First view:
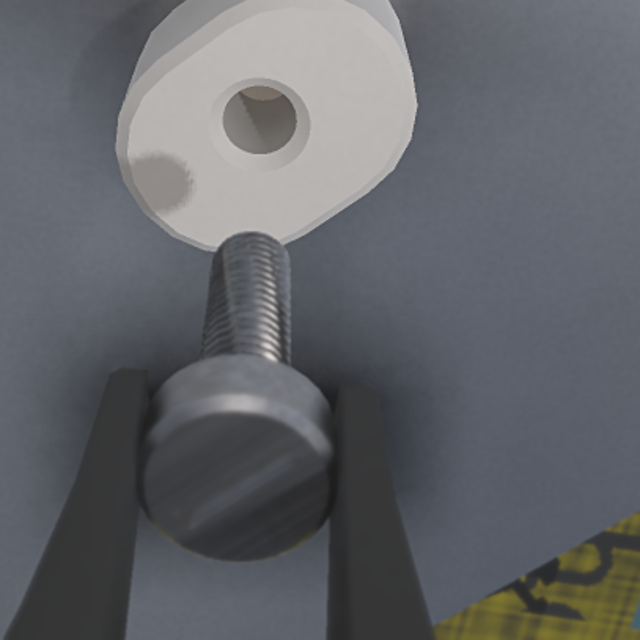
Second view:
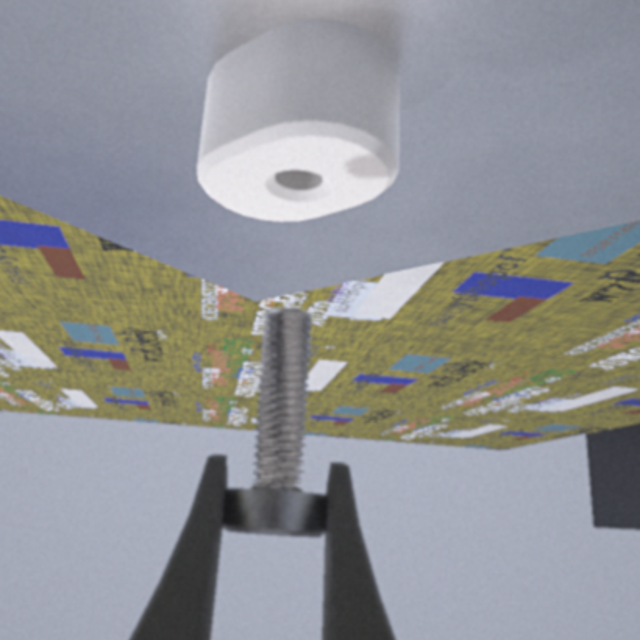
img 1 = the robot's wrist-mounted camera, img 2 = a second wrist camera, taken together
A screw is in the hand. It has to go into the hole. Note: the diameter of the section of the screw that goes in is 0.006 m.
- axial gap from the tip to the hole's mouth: 18.9 mm
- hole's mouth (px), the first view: (259, 125)
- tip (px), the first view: (251, 264)
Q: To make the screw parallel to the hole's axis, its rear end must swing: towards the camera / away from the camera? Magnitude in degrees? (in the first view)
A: 0 deg
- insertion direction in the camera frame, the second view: [0.06, -0.94, 0.32]
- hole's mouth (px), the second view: (298, 186)
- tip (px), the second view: (288, 314)
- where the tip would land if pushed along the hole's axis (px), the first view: (258, 158)
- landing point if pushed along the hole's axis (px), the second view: (298, 174)
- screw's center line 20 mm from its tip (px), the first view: (240, 433)
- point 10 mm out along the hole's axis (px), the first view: (255, 174)
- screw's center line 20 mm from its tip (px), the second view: (276, 487)
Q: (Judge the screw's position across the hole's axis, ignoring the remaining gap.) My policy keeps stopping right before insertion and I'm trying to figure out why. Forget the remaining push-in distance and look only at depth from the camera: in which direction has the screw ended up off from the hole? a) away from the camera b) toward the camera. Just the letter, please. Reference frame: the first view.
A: a
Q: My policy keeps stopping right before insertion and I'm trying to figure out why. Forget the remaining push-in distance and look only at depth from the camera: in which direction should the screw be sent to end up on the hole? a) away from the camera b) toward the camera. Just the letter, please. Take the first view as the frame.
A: b
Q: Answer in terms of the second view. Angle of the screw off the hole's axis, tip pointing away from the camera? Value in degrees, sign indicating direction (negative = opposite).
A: 0
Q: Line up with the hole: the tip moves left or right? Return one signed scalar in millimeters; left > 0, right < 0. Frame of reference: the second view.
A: -0.1
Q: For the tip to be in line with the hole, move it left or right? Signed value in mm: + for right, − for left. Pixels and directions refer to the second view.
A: 0.1
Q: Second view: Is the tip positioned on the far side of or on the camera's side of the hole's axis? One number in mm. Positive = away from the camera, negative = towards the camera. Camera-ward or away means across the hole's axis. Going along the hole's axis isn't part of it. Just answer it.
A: -3.2
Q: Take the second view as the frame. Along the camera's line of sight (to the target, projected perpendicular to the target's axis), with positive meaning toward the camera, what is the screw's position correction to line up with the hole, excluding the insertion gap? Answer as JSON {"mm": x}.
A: {"mm": -3.2}
